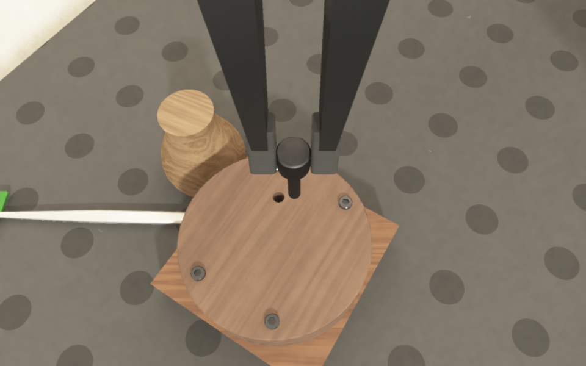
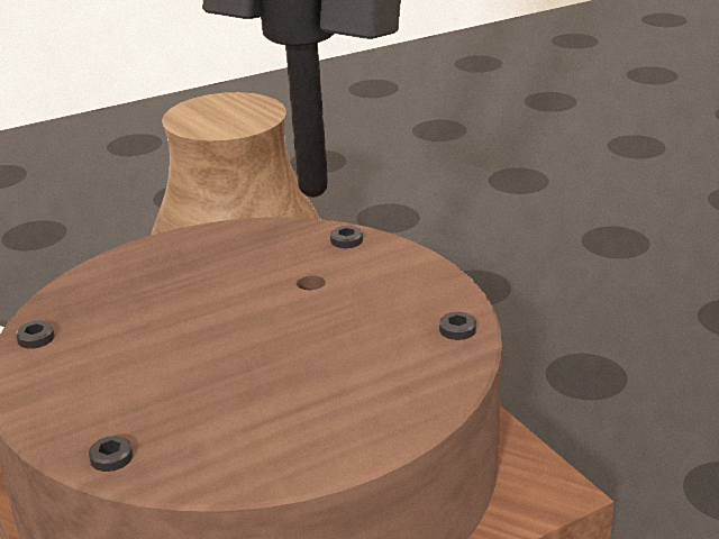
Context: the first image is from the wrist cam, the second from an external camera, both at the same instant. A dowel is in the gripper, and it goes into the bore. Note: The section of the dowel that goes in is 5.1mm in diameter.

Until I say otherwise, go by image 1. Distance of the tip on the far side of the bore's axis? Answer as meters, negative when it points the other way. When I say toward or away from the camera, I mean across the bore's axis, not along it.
-0.0110
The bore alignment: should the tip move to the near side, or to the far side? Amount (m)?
0.0110 m to the far side
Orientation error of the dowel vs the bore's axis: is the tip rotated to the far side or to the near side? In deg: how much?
3 degrees to the far side
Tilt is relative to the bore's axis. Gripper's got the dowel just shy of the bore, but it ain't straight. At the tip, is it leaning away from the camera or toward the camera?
Away
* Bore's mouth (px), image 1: [278, 197]
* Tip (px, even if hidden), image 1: [294, 195]
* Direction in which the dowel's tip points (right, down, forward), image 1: [0.01, 0.38, 0.92]
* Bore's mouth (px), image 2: [311, 282]
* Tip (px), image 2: [313, 195]
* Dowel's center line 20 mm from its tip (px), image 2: [304, 86]
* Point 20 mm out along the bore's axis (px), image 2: [304, 187]
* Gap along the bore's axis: 0.0248 m
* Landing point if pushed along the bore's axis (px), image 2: [321, 318]
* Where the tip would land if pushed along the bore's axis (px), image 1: [295, 216]
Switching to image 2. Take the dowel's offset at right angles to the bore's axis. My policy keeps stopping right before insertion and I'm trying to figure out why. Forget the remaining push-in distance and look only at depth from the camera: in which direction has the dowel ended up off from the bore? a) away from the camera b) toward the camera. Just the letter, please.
b
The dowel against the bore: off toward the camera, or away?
toward the camera
